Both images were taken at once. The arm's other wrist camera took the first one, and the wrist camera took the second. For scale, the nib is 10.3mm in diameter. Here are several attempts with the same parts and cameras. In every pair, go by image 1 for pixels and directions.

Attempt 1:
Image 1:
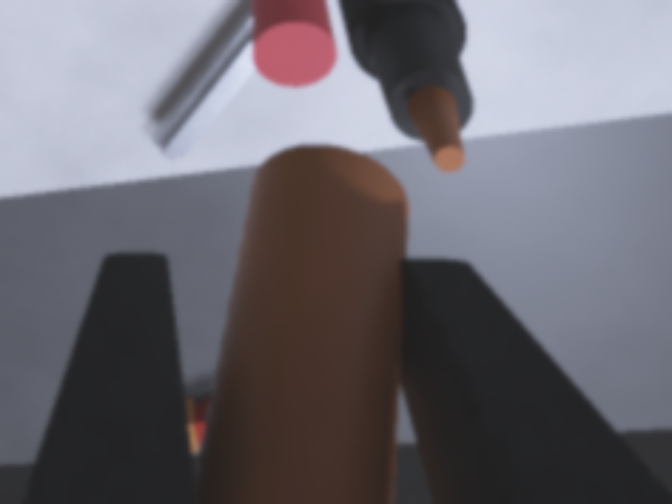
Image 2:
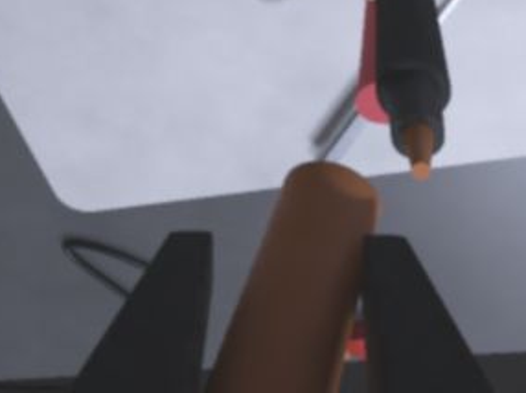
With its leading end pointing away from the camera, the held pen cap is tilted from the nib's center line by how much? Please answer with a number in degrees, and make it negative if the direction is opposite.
-8
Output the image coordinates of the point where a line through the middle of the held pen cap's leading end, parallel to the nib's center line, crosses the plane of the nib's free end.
(316, 127)
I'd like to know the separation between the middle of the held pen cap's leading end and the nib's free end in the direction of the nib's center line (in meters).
0.0113

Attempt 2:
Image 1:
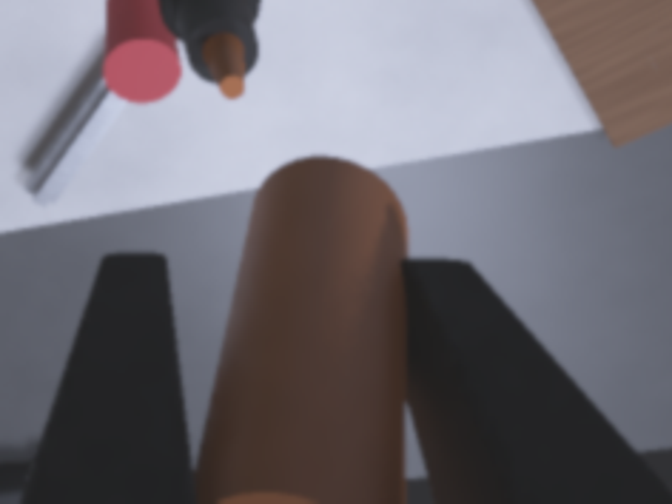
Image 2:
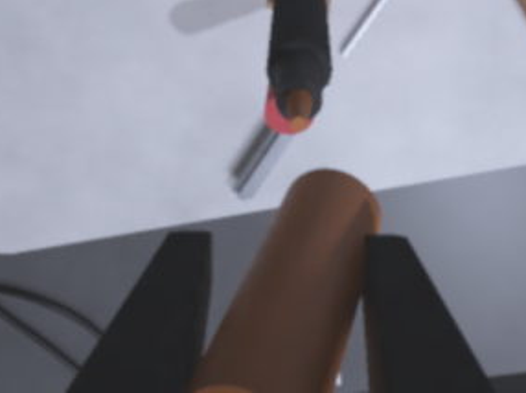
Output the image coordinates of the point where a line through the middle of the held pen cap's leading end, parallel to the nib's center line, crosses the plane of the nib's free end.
(276, 70)
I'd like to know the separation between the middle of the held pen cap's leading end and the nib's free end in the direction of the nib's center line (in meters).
0.0308

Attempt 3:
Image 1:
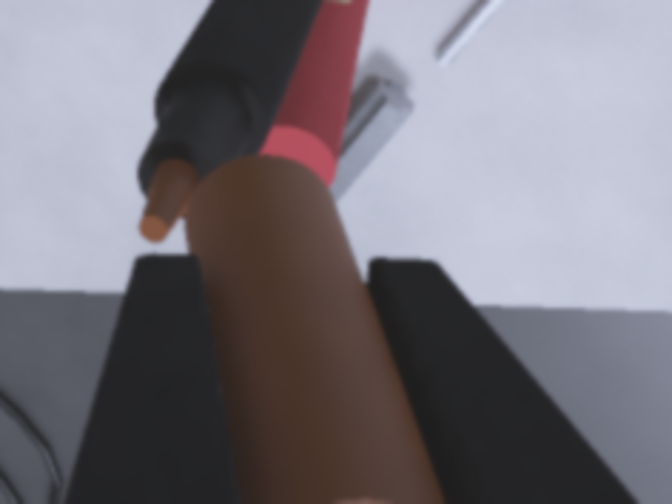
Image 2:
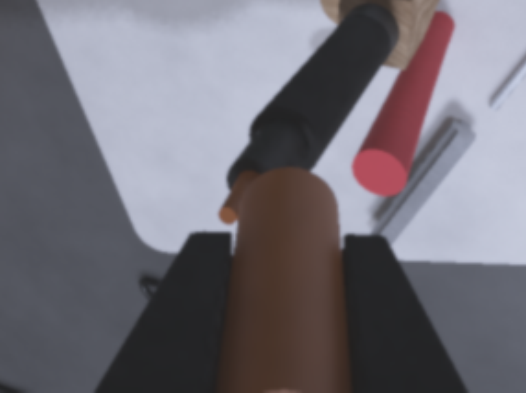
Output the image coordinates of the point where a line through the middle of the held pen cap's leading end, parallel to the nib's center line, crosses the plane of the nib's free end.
(265, 207)
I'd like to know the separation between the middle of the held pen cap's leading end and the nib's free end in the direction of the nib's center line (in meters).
0.0025

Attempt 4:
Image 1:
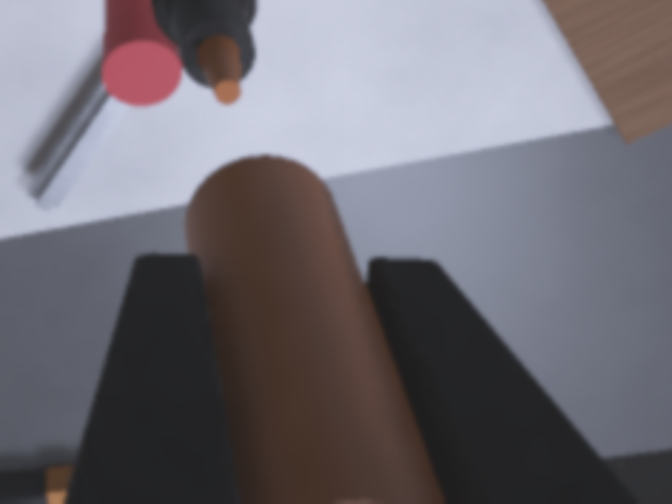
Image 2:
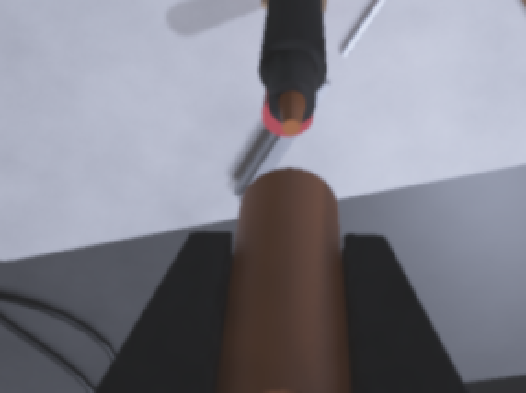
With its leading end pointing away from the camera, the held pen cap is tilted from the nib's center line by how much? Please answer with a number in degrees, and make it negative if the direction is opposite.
0
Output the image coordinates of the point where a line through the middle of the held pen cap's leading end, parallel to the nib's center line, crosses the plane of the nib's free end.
(227, 92)
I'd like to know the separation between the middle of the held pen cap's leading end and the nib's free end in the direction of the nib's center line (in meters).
0.0250
